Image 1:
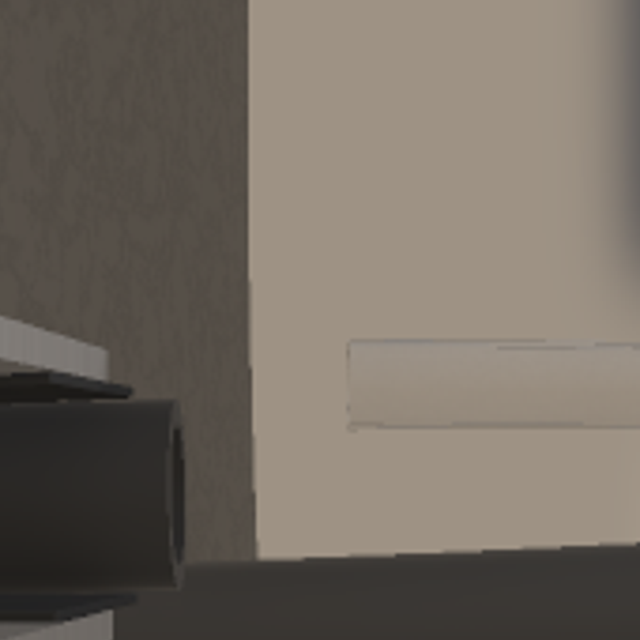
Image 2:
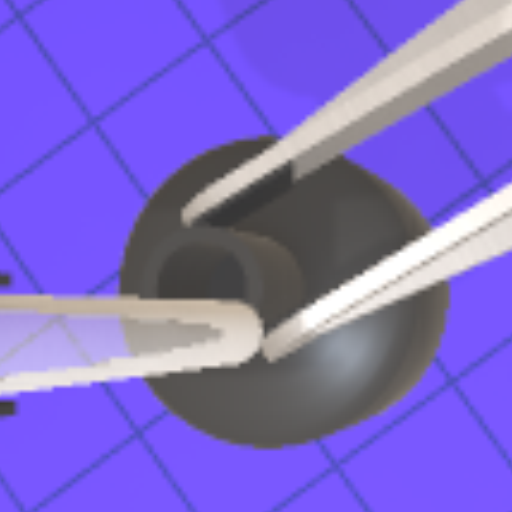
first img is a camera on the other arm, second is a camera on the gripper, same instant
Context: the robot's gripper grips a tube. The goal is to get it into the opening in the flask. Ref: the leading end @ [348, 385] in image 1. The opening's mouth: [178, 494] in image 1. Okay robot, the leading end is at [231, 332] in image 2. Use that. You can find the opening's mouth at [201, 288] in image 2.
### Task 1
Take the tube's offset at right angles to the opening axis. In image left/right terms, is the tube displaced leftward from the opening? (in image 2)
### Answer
No

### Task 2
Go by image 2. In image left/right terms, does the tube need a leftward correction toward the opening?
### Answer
Yes

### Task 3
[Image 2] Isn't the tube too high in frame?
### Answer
No

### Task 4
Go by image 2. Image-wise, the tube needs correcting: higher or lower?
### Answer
Higher
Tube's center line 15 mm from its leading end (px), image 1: [506, 384]
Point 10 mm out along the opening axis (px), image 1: [280, 492]
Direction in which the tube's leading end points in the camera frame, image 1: [-0.99, 0.02, -0.12]
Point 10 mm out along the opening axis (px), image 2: [182, 287]
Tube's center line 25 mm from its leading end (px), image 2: [181, 335]
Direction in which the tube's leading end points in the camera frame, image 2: [0.14, -0.07, 0.99]
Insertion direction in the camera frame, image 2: [0.13, -0.07, 0.99]
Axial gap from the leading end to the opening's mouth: 1.66 cm
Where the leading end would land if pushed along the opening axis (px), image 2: [259, 331]
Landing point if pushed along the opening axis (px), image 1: [172, 387]

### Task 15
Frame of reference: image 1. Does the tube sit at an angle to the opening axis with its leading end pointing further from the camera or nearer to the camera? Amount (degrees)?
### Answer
0.1 degrees nearer
